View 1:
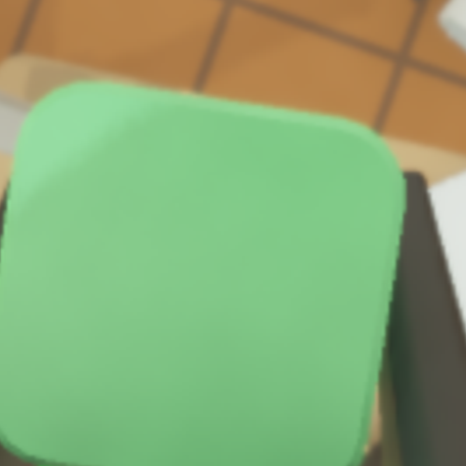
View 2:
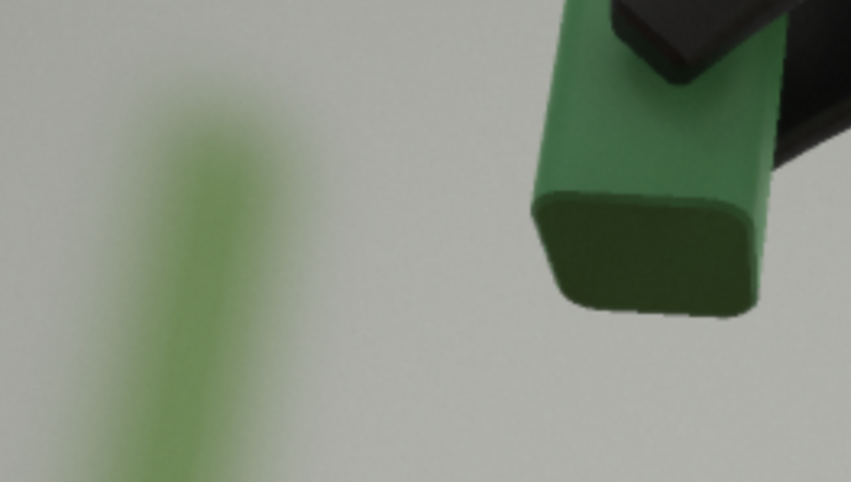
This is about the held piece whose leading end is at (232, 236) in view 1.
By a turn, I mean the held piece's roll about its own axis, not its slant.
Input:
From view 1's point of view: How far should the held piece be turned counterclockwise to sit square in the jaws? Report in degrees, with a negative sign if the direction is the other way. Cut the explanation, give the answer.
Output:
9
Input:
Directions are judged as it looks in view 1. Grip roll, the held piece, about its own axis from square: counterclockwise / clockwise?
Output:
clockwise
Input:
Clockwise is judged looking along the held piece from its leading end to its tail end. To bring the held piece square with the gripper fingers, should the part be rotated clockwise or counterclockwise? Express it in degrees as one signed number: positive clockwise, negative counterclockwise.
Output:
9
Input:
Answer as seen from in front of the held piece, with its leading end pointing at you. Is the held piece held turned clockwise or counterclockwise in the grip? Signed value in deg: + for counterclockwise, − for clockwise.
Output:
9
